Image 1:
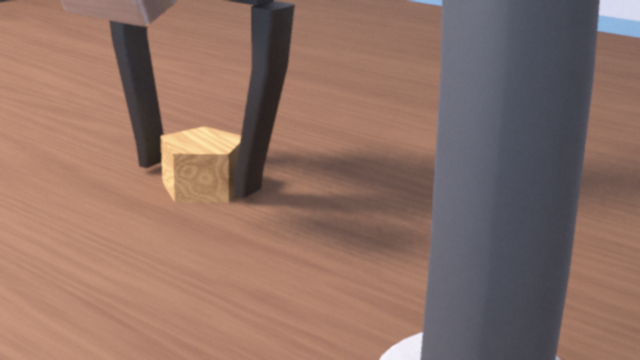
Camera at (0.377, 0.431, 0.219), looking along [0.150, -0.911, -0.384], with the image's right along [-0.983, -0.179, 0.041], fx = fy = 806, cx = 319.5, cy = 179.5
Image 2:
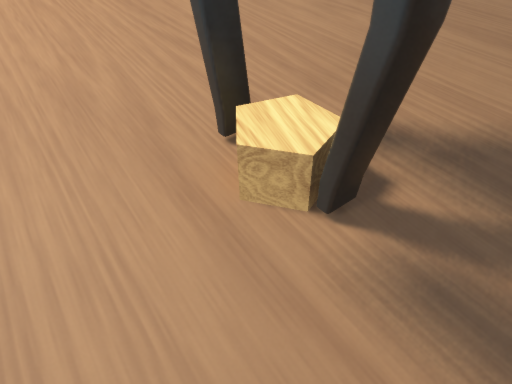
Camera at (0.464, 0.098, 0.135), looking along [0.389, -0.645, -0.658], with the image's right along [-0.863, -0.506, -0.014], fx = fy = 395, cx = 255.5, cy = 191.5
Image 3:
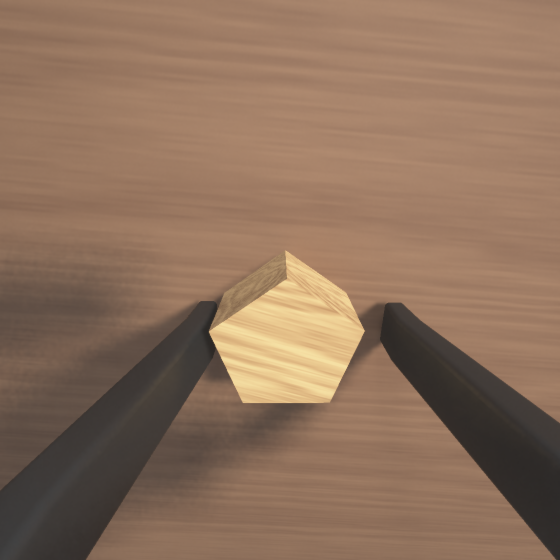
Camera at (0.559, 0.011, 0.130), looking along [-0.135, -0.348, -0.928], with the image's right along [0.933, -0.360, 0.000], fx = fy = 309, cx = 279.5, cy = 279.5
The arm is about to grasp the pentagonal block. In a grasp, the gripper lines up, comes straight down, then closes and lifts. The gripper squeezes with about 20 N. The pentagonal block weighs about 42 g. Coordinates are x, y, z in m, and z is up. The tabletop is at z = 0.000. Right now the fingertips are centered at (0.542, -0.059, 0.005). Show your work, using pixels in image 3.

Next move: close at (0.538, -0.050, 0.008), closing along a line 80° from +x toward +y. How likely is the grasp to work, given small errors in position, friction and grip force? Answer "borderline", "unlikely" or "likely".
Open fingertips: (268, 229) and (299, 379)
Their height above the table: 0.008 m
Way in: clear.
The fingers overlap it by 0.026 m from their tips.
Width at the pads: 0.054 m
Once gripped, the pads press on it about 5° from head-on.
Weight: about 42 g
Center of mass: (285, 328), 0.002 m horizontally from the middle of where it's gripped
The pads can hold that.
Answer: likely
